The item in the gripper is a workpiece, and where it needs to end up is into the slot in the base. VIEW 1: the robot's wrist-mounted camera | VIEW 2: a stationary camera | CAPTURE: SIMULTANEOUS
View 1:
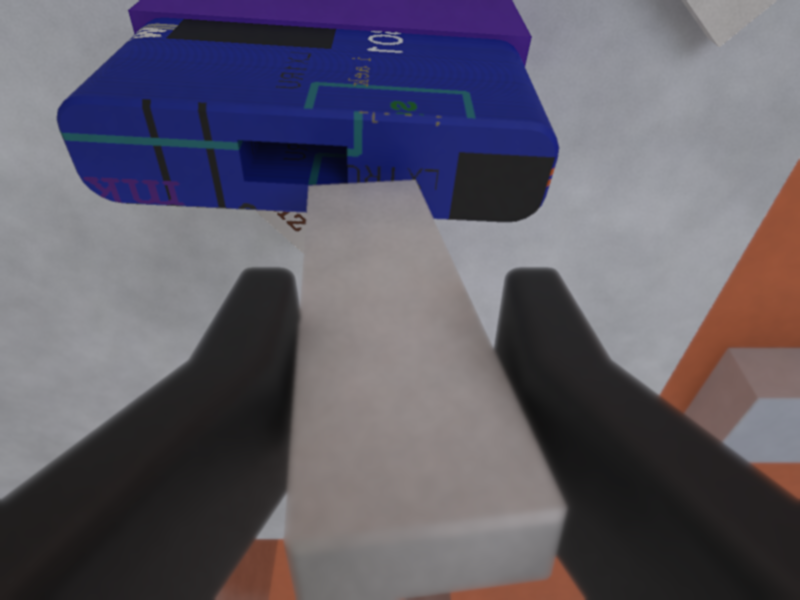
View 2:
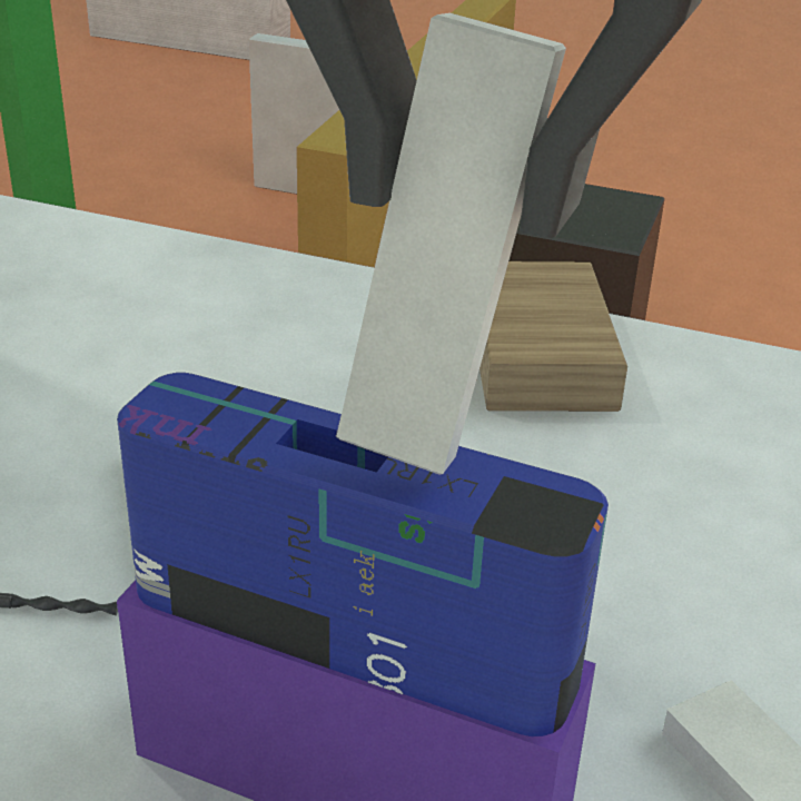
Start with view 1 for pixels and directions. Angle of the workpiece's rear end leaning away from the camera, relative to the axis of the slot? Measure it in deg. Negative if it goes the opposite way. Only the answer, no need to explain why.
-14
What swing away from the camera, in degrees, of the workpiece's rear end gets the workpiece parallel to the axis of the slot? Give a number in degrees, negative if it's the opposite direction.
14
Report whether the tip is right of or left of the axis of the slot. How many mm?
16.5 mm right
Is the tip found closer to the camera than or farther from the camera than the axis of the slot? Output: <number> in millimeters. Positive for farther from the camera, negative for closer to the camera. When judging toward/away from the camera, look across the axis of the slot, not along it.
1.8
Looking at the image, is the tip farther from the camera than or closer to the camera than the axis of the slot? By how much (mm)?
1.8 mm farther
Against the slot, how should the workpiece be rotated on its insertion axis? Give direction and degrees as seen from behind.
Clockwise 4°
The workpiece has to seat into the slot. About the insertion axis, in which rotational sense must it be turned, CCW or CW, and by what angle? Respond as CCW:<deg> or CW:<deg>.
CW:4
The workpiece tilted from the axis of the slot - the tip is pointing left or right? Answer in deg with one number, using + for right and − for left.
-4
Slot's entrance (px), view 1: [294, 164]
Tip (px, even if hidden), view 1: [363, 202]
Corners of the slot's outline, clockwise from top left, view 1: [237, 139], [347, 146], [347, 187], [244, 181]
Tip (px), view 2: [395, 449]
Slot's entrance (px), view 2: [335, 445]
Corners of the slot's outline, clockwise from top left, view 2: [297, 419], [396, 446], [376, 472], [275, 443]
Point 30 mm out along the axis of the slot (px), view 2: [336, 324]
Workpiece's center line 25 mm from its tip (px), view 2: [423, 338]
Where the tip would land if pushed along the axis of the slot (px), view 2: [394, 476]
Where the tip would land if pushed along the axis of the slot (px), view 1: [364, 186]
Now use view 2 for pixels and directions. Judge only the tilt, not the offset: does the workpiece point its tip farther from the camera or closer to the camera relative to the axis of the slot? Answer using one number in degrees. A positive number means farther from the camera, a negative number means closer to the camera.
-10
